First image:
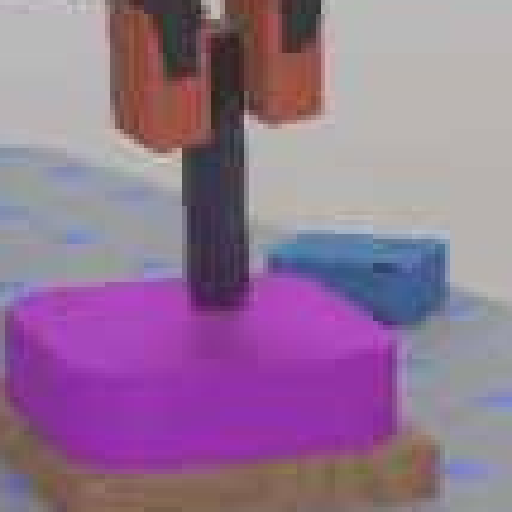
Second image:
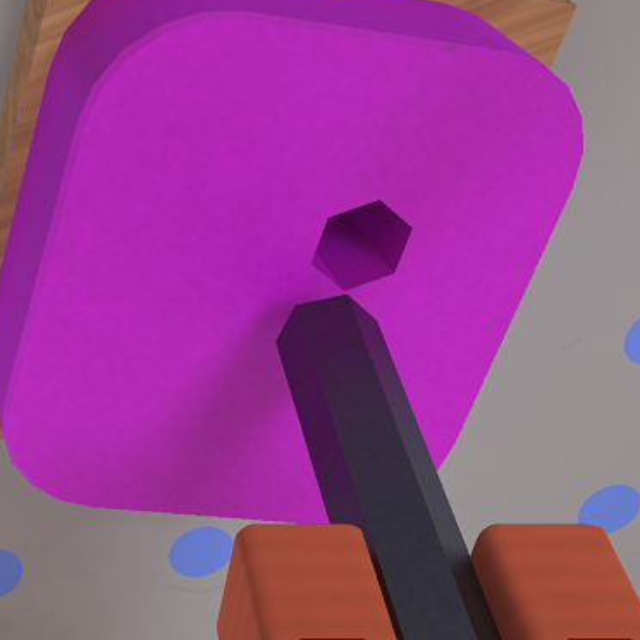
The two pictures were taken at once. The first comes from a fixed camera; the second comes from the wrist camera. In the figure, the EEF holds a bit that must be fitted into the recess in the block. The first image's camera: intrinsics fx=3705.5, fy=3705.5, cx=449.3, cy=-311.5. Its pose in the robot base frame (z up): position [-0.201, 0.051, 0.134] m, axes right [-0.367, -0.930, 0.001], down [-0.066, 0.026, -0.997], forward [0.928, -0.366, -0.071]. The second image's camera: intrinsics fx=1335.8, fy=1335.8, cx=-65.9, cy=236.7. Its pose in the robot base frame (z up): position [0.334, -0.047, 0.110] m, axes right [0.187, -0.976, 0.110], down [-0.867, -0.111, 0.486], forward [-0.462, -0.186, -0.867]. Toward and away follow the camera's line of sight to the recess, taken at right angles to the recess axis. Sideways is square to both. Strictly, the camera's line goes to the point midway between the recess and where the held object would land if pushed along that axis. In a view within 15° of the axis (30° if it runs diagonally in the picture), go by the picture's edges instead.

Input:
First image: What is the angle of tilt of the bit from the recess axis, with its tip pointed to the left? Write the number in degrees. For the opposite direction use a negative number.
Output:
-1

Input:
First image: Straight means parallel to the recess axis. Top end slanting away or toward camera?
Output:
toward

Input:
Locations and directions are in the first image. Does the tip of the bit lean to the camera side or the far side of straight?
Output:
It leans to the far side, by 11°.

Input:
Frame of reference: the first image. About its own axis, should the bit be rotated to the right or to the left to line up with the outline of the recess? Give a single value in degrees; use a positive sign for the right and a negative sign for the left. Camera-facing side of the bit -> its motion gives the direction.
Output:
+2

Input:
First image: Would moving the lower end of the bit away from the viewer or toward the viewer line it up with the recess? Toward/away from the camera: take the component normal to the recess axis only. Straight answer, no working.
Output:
Away

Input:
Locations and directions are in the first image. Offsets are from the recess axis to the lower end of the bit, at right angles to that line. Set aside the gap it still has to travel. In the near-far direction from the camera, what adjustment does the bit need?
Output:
Move it farther from the camera.
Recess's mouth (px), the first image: [218, 306]
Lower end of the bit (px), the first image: [217, 296]
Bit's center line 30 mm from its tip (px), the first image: [211, 91]
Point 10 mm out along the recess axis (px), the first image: [218, 235]
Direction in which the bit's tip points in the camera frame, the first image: [0.01, 0.97, 0.25]
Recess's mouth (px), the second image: [361, 246]
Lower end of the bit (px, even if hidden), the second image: [324, 327]
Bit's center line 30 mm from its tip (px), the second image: [420, 605]
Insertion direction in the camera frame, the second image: [-0.11, -0.49, 0.87]
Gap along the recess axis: 3 mm
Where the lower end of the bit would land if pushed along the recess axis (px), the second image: [312, 308]
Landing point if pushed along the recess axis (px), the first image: [217, 318]
